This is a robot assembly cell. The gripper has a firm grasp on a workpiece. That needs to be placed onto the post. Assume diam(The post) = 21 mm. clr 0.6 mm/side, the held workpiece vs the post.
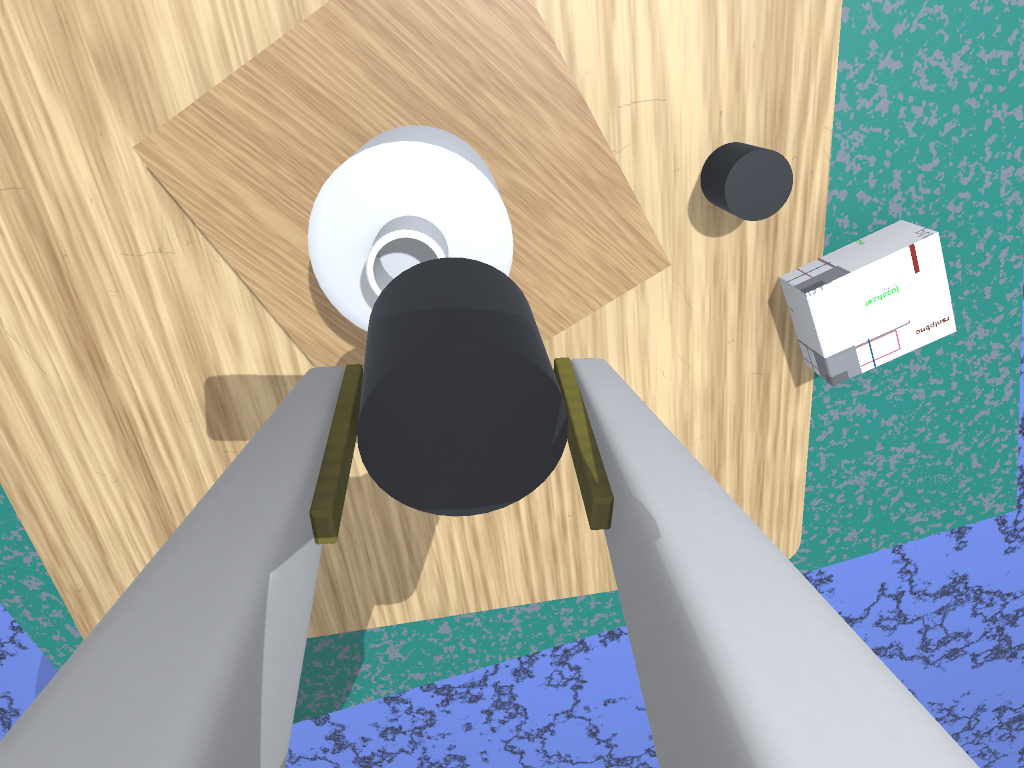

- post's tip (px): (407, 271)
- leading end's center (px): (452, 334)
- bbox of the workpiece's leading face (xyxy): [368, 256, 533, 404]
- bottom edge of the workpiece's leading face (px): (454, 403)
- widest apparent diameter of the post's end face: 80 px
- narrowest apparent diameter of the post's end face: 76 px
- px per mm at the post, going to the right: 4.0
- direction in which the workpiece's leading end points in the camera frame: [-0.13, -0.52, 0.84]
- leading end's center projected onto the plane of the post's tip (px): (451, 235)
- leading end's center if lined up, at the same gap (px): (382, 389)
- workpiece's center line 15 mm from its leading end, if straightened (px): (452, 374)

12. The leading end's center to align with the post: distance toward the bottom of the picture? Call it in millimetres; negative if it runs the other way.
9.0

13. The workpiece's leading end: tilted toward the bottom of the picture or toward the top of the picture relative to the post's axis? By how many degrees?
7° up

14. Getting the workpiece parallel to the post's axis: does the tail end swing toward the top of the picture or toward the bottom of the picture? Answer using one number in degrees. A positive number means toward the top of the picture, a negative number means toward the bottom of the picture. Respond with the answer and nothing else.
7

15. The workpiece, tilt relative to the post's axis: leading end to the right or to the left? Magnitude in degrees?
3° left

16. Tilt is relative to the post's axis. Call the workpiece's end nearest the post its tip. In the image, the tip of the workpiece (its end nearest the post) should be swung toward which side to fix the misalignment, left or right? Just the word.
right
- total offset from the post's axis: 14.6 mm
